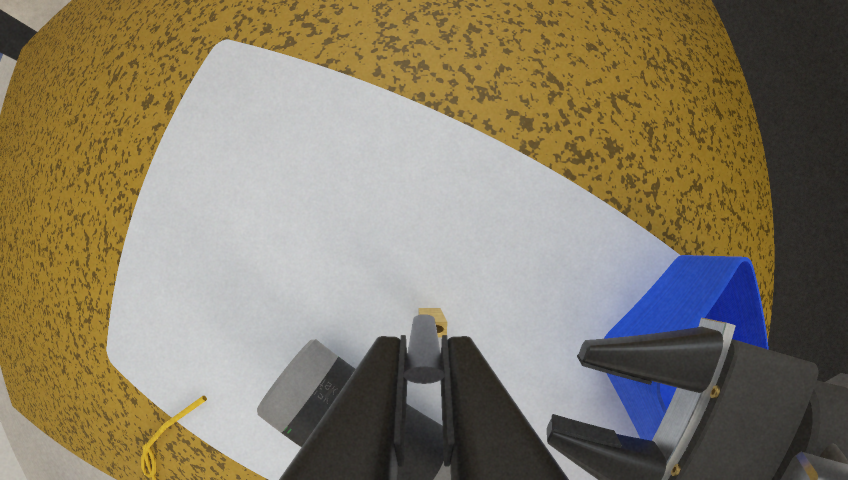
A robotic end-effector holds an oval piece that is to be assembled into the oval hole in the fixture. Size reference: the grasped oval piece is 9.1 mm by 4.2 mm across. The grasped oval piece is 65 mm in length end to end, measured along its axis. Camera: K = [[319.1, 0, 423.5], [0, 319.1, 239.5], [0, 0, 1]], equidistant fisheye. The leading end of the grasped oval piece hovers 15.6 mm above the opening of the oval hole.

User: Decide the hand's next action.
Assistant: Swing the oval piece's rear end 3° right and 2° down in the image, pivoting on its leading end. Shift the oval piece 0.54 cm right and 0.89 cm down in the image. Then slide it straight in.
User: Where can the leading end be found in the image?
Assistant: (423, 319)
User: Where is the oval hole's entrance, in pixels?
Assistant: (433, 329)
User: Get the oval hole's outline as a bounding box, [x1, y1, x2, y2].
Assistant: [424, 325, 443, 333]
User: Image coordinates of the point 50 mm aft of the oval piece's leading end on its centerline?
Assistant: (423, 355)
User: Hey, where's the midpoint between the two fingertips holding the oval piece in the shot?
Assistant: (423, 352)
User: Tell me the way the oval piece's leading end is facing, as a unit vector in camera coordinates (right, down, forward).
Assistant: [0.00, 0.05, 1.00]
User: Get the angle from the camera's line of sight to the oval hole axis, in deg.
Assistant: 16°
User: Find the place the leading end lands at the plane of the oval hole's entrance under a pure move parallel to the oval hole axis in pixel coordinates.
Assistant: (422, 311)
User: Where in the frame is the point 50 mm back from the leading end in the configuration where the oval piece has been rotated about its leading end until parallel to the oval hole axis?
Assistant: (432, 361)
